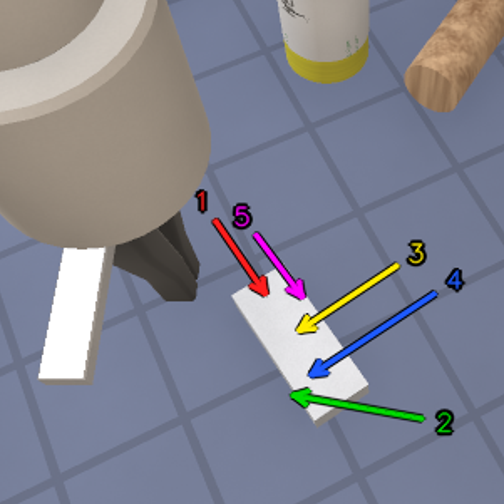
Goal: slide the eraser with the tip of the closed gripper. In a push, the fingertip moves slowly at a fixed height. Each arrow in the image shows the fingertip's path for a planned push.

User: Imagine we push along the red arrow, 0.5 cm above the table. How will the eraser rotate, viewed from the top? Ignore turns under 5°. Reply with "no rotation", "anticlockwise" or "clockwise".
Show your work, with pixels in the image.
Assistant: The push goes from (215, 221) to (264, 293).
In the image, it goes mostly down.
The center of mass is at (299, 344).
The push's line passes through the center of mass.
Pushing down, through the center of mass, slides it with almost no turn.
Answer: no rotation
